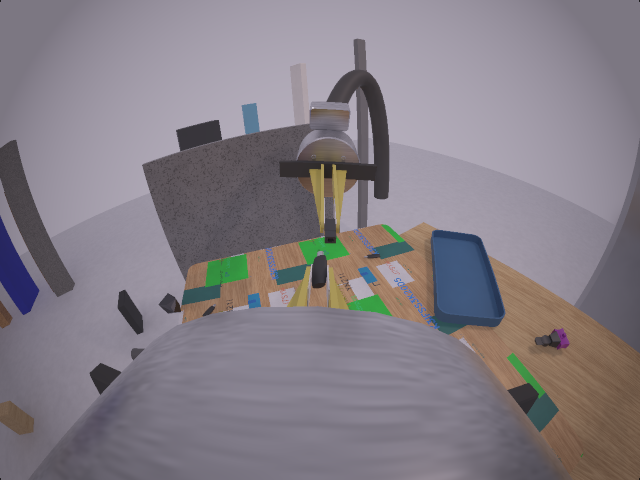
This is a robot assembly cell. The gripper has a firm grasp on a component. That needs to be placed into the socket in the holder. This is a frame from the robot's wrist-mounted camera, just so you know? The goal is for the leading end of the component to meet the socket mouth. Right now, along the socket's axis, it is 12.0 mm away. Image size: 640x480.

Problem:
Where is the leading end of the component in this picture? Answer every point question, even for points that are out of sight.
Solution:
(320, 252)
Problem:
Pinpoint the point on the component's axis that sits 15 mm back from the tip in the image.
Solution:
(319, 268)
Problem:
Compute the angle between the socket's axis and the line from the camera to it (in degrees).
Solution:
39
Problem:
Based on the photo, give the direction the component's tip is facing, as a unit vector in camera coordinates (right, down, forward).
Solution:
[0.03, -0.63, 0.78]
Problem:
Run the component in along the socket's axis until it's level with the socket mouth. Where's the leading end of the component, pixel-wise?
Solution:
(320, 241)
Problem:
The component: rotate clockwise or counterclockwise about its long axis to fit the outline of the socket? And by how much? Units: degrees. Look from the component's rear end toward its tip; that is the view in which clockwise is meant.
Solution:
Hard to tell from this view: probably between 65 deg clockwise and 16 deg clockwise. I'd look again from closer, or from another side.
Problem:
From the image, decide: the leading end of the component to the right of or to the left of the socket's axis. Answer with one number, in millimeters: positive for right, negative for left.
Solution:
-7.1
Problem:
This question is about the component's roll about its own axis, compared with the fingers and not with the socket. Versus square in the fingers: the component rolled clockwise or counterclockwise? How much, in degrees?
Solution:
Unclear from this view: somewhere between 13 deg counterclockwise and 62 deg counterclockwise. A closer look or another angle would help.
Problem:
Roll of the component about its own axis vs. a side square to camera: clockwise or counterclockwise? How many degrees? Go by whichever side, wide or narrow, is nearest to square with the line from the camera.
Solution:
Hard to tell from this view: probably between 9 deg clockwise and 40 deg counterclockwise. I'd look again from closer, or from another side.
